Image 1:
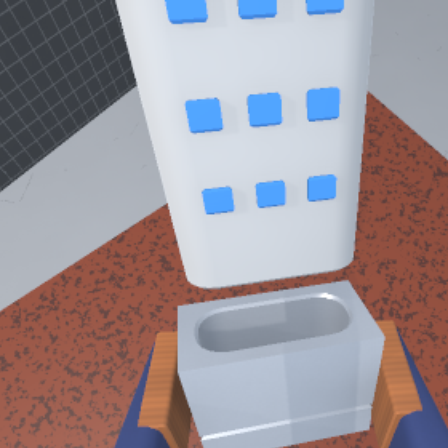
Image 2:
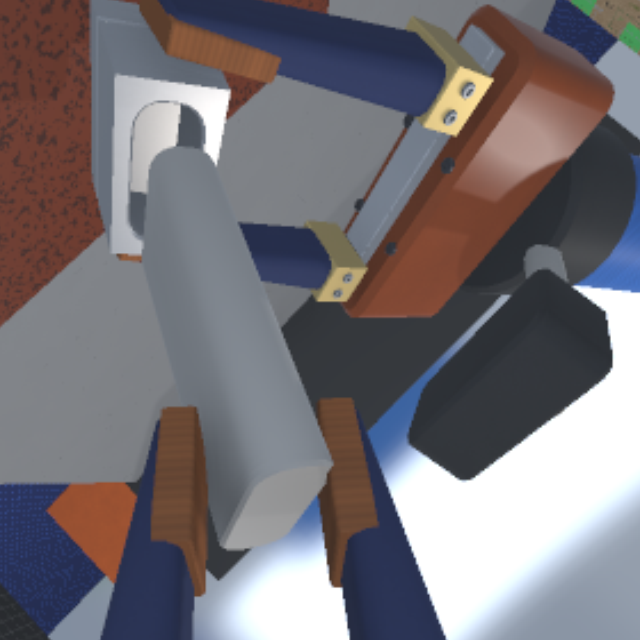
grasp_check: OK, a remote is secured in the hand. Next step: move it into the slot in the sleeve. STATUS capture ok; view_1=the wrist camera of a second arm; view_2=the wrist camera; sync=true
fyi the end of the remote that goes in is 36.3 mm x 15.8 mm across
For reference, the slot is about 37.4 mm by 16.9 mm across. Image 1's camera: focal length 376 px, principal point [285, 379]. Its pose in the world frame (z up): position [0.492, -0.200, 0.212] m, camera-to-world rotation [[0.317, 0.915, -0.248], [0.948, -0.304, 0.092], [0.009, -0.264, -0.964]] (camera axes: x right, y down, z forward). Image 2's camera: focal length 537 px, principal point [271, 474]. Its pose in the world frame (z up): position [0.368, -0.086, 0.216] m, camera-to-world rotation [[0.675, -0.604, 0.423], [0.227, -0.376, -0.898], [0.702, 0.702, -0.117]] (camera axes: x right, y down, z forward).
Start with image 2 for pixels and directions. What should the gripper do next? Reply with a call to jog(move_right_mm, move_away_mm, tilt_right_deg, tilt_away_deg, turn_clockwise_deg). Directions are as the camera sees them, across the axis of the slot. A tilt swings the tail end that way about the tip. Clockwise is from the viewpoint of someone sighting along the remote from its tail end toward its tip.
jog(0.2, 0.4, 0, 0, 0)
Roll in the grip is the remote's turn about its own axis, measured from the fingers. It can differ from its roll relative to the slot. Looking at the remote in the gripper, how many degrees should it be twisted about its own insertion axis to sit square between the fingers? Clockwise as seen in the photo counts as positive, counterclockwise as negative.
-17°
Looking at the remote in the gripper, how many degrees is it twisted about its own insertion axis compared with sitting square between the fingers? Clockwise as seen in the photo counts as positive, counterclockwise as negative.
17°
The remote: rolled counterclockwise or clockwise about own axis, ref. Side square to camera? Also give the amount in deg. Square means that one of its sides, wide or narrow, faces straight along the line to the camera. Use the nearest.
23° clockwise
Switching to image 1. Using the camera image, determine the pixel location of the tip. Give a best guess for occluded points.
[270, 264]
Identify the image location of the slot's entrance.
[273, 320]
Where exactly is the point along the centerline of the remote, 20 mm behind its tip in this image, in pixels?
[261, 162]
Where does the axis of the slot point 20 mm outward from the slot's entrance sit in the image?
[267, 241]
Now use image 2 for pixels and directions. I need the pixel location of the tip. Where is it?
[176, 217]
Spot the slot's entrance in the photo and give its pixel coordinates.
[164, 180]
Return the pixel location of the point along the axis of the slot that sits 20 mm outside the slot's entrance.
[181, 232]
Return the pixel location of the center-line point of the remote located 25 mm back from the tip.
[199, 289]
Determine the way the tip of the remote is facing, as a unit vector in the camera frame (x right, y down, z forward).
[-0.29, -0.86, 0.41]
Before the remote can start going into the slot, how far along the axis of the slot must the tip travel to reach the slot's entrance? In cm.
1.47 cm
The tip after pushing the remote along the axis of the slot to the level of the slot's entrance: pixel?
[163, 179]
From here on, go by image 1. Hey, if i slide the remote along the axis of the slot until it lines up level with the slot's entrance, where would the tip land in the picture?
[274, 319]
